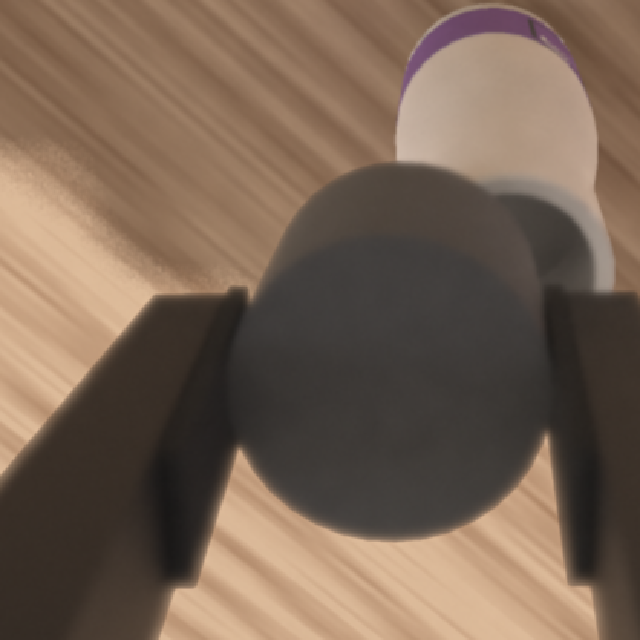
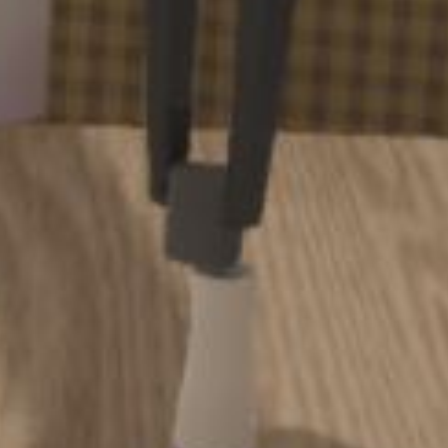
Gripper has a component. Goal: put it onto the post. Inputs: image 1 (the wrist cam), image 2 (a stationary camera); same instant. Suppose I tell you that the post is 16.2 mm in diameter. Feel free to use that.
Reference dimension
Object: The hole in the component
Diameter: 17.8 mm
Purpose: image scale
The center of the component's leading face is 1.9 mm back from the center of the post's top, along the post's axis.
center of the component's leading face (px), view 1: [404, 291]
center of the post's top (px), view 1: [510, 275]
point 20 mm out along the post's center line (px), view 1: [521, 377]
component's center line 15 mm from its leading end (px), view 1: [395, 355]
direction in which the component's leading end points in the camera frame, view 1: [0.01, -0.30, 0.95]
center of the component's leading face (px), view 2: [201, 256]
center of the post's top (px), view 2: [225, 270]
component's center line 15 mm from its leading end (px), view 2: [207, 199]
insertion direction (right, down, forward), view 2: [-0.07, 0.98, 0.17]
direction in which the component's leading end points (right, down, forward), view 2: [-0.10, 0.99, 0.12]
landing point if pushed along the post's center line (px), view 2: [201, 263]
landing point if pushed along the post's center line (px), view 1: [405, 283]
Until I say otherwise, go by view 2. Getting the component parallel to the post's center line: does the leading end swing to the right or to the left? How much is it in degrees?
2 degrees right
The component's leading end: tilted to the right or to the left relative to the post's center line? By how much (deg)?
2 degrees left
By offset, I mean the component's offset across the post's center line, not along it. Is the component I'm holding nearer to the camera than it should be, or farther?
It's farther than it should be.
